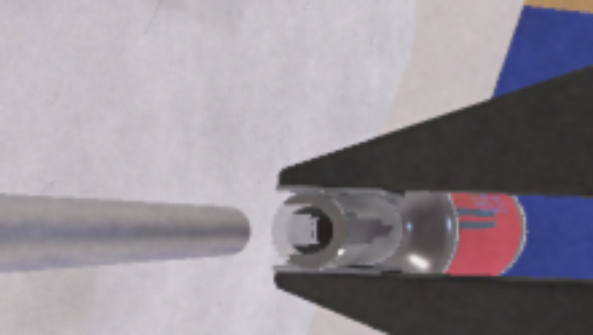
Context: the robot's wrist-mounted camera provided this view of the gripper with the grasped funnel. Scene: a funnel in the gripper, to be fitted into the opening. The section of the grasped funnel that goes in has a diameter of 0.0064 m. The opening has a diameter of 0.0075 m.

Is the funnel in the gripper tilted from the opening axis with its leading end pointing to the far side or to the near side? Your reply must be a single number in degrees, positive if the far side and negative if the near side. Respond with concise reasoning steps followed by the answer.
Leading end at (227, 231)
30 mm back along its center line: (46, 233)
If it were straight, that would be at (83, 232)
The difference has a component of 37.8 px to the far side
At about 12.34 px/mm, that's 37.8 / 12.34 = 3.1 mm
Its tail end leans asin(3.1 / 30) = 6° that way, so its leading end points to the near side
=> -6

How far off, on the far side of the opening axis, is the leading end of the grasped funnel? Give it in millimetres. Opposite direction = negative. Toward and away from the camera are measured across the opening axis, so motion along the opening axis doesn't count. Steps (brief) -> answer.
Leading end at (227, 231), opening at (309, 230)
Gap along the axis ≈ 66.4 mm
Pushed straight in, it lands at (392, 229)
Its miss has a component of 83.1 px to the near side
Scale that way ≈ 6.44 px/mm
Offset = 83.1 / 6.44 = 12.9 mm
=> -12.9

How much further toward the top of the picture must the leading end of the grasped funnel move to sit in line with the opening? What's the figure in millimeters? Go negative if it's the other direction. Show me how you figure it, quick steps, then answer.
Leading end at (227, 231), opening at (309, 230)
Gap along the axis ≈ 66.4 mm
Pushed straight in, it lands at (392, 229)
Its miss has a component of 0.0 px toward the top of the picture
Scale that way ≈ 6.45 px/mm
Offset = 0.0 / 6.45 = 0.0 mm
=> 0.0

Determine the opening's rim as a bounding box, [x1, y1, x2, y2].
[285, 206, 333, 254]
